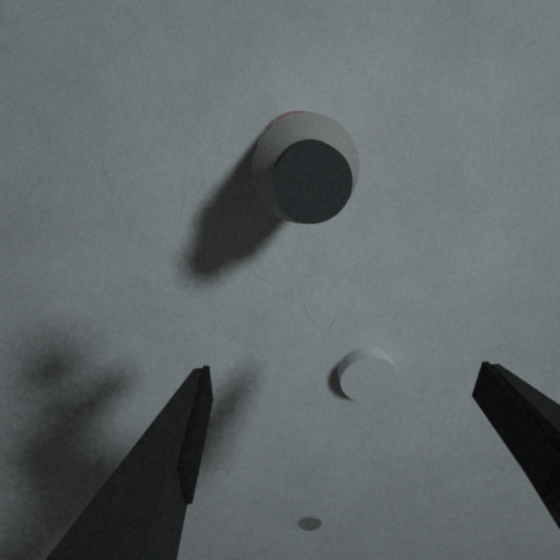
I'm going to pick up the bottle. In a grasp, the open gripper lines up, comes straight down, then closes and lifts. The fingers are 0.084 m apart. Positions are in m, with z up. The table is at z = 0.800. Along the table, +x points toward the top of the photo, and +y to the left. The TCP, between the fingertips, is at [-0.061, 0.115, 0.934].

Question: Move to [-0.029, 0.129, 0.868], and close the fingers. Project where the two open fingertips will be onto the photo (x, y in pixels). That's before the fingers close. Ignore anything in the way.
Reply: [197, 222] and [387, 220]

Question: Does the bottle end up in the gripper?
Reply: No
